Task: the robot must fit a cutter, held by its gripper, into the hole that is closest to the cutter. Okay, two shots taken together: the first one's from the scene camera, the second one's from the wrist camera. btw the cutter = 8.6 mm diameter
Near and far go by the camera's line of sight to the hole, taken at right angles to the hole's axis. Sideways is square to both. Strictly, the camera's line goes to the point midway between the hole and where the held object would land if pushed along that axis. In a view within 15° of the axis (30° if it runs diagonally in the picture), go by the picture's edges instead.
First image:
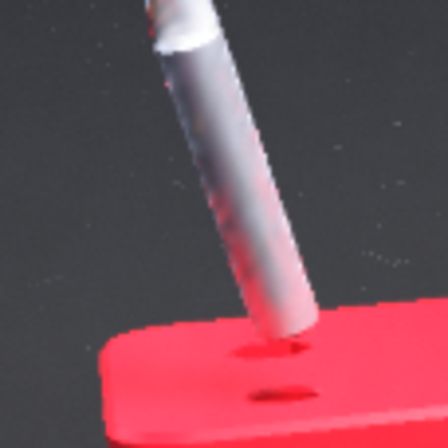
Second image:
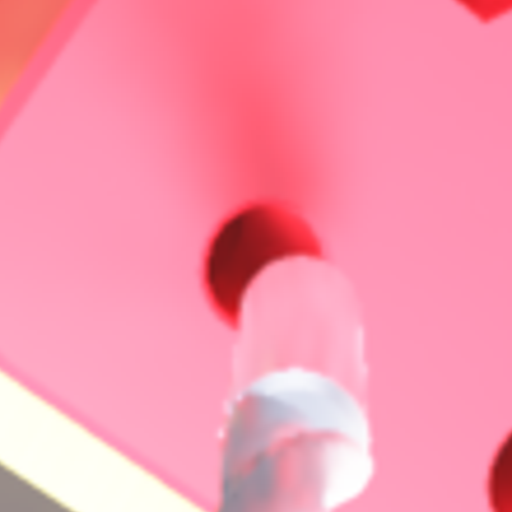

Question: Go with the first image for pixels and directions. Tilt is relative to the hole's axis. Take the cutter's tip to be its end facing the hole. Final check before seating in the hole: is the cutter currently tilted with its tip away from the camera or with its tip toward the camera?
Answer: It is tilted with its tip 12° away from the camera.
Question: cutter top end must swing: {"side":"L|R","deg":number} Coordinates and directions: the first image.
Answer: {"side":"R","deg":13}
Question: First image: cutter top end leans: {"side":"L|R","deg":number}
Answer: {"side":"L","deg":13}
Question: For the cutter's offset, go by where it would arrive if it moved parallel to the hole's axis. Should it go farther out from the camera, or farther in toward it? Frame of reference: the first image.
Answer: Farther out from the camera, 1.6 mm.
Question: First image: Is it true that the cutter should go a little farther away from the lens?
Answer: Yes
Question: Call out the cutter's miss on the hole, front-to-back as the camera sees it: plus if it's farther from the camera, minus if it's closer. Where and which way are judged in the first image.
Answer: -1.6 mm
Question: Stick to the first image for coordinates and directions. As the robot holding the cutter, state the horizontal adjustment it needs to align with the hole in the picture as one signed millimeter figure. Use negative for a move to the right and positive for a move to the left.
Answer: +1.4 mm
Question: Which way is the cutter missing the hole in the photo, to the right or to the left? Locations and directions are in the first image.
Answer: It's missing it to the right.
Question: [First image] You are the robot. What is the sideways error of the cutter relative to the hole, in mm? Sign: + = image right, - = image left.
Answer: +1.4 mm
